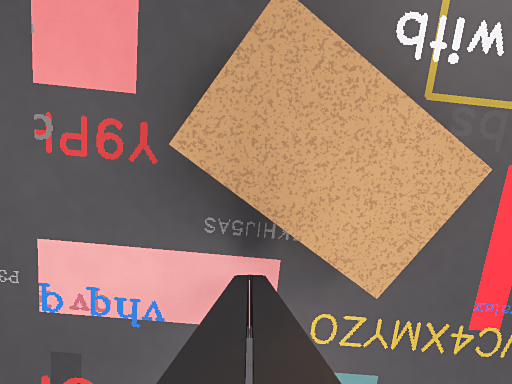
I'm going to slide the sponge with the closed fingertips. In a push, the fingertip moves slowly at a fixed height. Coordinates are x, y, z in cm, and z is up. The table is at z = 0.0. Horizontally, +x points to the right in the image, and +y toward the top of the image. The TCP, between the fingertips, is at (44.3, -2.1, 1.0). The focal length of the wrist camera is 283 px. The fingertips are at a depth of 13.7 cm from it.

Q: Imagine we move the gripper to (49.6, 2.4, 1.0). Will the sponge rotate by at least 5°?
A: Yes.

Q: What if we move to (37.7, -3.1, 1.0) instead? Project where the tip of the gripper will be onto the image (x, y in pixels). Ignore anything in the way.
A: (112, 298)
